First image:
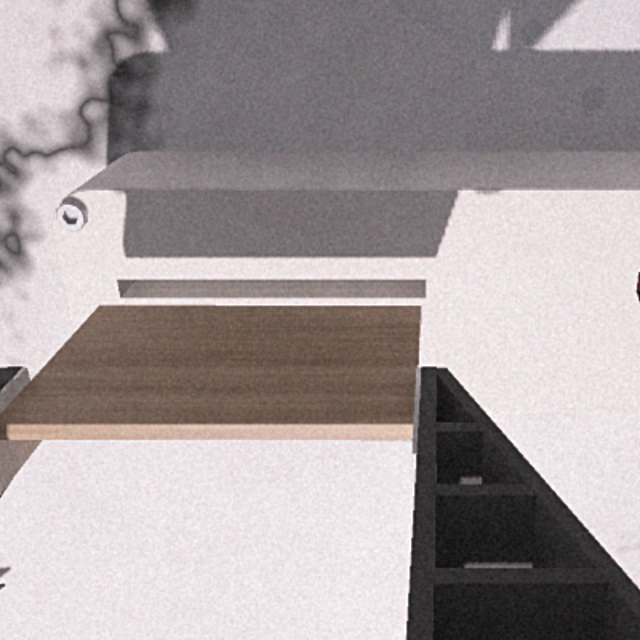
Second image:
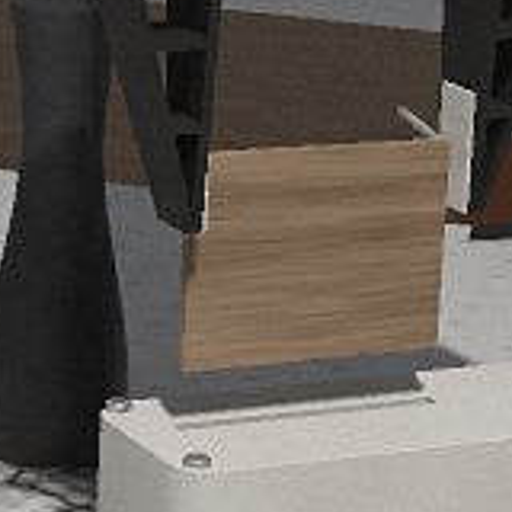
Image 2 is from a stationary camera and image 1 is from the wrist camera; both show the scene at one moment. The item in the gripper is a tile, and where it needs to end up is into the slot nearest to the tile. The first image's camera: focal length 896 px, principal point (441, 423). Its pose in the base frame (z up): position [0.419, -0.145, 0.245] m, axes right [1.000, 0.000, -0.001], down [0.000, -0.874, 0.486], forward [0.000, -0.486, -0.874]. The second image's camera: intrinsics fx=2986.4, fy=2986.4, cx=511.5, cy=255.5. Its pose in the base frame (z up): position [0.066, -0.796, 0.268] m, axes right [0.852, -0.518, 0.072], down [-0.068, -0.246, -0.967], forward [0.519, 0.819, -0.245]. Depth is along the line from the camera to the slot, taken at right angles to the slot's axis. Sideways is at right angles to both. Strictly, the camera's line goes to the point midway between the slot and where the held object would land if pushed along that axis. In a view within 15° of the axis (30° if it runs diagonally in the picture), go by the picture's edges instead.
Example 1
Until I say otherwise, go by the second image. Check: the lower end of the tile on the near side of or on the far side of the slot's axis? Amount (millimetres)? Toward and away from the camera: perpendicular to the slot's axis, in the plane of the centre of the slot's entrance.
0.0 mm

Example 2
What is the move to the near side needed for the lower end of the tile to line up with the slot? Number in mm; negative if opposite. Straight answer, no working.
0.0

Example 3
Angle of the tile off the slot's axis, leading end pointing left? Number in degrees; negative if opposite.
-0.1

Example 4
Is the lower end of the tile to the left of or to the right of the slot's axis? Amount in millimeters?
left, 0.1 mm

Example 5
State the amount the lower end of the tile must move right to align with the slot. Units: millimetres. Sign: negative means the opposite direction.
0.1
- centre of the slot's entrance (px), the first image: (272, 288)
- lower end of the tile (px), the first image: (261, 311)
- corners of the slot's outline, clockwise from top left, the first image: (116, 278), (426, 278), (426, 298), (120, 298)
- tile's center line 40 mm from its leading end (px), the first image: (217, 402)
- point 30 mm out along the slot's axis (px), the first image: (246, 345)
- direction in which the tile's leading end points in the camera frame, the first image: [0.00, -0.49, 0.87]
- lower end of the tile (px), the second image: (309, 358)
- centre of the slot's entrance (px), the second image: (307, 413)
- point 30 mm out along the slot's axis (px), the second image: (314, 288)
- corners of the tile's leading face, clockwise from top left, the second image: (177, 369), (430, 344), (436, 347), (182, 372)
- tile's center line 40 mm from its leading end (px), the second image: (319, 189)
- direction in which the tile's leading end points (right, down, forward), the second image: [-0.07, 0.97, 0.25]
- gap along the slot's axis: 13.4 mm
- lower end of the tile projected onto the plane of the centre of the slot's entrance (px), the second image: (306, 413)
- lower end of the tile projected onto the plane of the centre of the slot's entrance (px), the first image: (272, 288)
